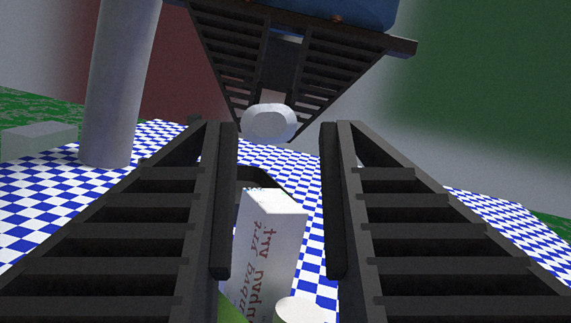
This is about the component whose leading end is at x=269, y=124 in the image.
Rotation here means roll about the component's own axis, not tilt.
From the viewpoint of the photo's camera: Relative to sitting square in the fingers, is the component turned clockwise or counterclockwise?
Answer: counterclockwise
